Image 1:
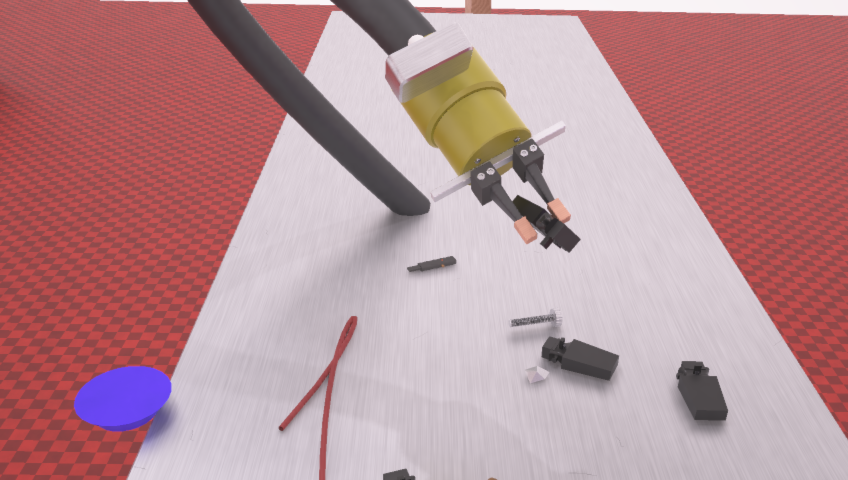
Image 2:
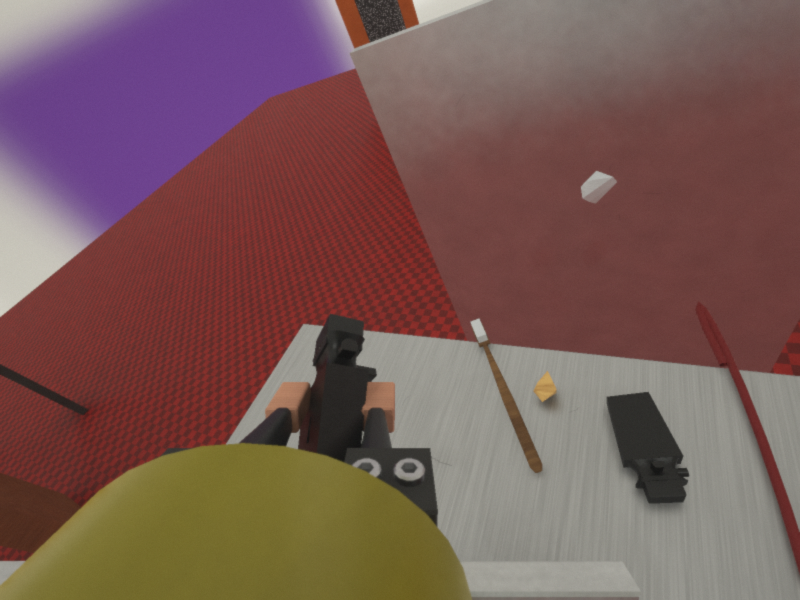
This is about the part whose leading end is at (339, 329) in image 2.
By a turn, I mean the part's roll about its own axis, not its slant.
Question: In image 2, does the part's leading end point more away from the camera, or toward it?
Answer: Away
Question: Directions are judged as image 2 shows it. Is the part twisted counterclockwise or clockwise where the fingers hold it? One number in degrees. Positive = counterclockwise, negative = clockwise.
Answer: -23.8
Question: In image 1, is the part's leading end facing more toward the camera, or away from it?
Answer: Toward
